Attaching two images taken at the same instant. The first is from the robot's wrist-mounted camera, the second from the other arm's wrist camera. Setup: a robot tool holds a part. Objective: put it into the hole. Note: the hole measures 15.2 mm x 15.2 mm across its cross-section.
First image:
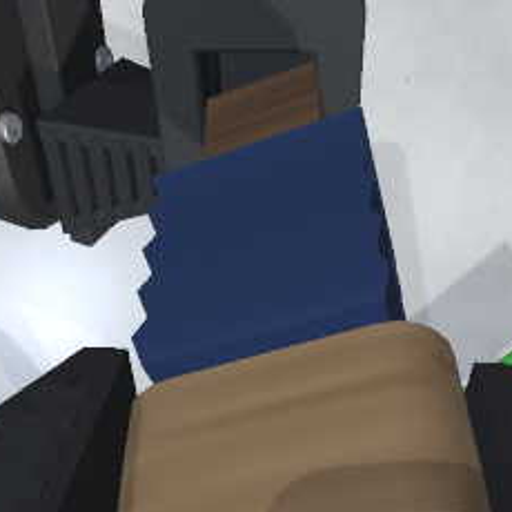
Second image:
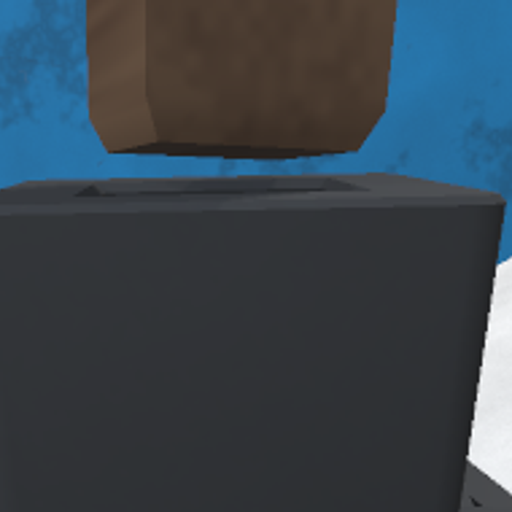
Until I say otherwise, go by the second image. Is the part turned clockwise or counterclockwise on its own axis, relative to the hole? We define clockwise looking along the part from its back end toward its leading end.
counterclockwise

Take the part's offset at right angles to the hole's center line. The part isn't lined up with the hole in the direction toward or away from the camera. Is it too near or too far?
Too far

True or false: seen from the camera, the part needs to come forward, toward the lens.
True

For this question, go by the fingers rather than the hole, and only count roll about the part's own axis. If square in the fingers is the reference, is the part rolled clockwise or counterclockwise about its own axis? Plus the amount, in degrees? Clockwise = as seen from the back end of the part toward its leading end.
19 degrees counterclockwise

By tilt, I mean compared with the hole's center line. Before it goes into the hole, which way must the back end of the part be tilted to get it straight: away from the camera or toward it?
The back end must be tilted 4° toward the camera.

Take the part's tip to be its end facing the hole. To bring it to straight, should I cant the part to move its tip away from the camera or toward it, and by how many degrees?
Tip away from the camera, 4°

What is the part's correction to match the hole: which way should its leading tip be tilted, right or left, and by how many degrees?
Right, 2 degrees

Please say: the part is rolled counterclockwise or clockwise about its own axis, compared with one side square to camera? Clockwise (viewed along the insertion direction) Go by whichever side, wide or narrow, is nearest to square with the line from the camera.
counterclockwise
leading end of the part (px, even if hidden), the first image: [276, 127]
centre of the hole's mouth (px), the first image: [257, 116]
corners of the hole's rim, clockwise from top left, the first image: [197, 54], [313, 55], [311, 170], [208, 169]
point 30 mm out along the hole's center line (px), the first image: [241, 238]
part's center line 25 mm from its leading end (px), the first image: [281, 236]
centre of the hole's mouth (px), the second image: [216, 185]
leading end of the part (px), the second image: [224, 152]
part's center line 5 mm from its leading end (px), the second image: [228, 59]
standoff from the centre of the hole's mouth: 1.8 mm
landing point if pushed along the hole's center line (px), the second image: [224, 183]
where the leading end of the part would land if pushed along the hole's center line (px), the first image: [277, 121]

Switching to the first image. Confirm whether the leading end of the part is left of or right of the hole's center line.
right
